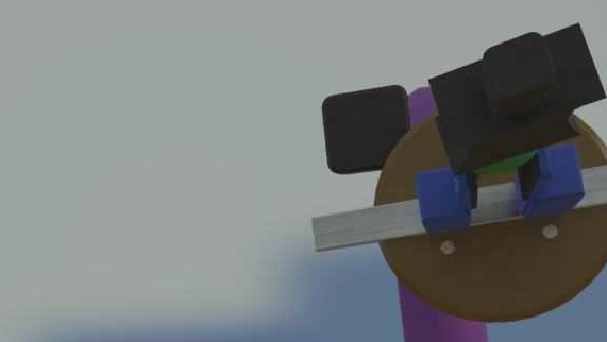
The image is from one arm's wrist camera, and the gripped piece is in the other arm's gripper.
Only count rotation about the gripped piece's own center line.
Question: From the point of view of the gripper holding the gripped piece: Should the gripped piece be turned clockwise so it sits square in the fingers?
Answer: No
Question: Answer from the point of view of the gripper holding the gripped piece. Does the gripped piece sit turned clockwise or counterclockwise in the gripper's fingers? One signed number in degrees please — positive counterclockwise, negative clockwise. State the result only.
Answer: -8.4
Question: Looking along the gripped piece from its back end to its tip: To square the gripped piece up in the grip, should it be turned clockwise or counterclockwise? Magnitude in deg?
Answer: Counterclockwise, 8.4 deg
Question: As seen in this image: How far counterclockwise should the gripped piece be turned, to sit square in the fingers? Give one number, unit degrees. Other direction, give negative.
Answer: -8.4
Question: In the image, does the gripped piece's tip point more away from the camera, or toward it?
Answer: Toward
